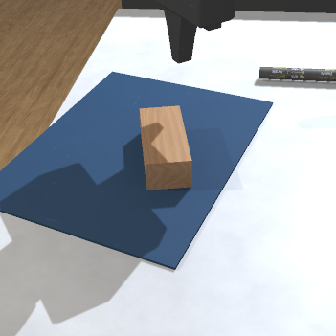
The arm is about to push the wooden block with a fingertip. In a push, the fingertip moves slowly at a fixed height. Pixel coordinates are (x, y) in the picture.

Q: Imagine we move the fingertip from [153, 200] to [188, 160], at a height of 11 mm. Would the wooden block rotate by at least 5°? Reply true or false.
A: true
